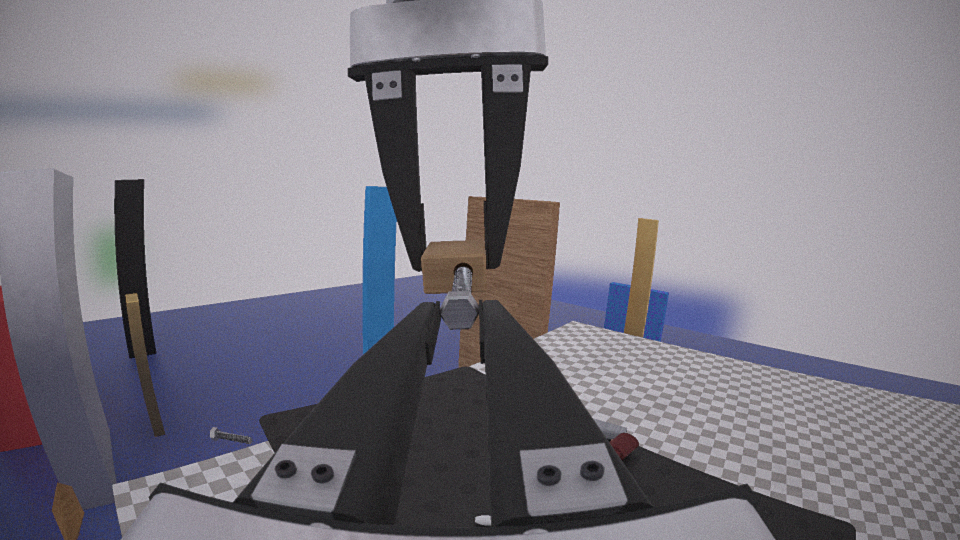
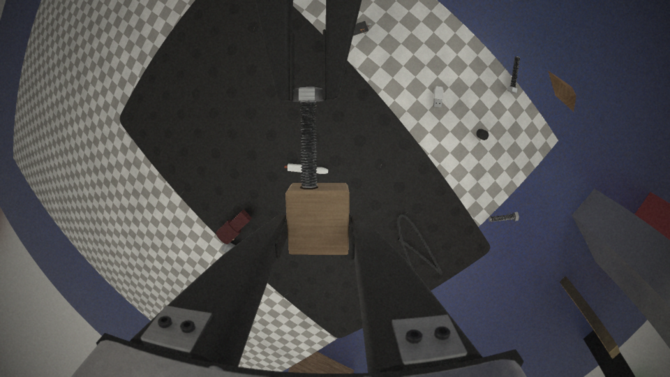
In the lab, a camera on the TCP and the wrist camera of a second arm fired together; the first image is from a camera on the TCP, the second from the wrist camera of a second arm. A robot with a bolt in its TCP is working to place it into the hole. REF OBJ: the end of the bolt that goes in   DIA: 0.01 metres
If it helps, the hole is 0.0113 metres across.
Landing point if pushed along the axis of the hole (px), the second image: [309, 186]
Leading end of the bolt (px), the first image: [463, 275]
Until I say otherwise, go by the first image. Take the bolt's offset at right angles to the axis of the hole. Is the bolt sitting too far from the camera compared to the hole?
Yes
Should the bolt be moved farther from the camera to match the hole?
No
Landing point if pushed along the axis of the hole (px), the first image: [463, 274]
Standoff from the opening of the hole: 0 mm
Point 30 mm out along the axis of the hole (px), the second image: [308, 137]
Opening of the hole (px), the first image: [463, 272]
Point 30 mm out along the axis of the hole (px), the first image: [461, 289]
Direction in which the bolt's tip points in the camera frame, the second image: [0.00, 0.97, 0.25]
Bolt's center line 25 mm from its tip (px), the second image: [308, 145]
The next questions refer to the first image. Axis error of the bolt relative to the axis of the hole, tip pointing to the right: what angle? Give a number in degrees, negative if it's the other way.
0.0
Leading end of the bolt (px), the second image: [309, 186]
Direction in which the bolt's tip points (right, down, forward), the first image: [-0.01, -0.27, 0.96]
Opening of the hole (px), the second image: [309, 187]
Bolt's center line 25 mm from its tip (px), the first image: [461, 289]
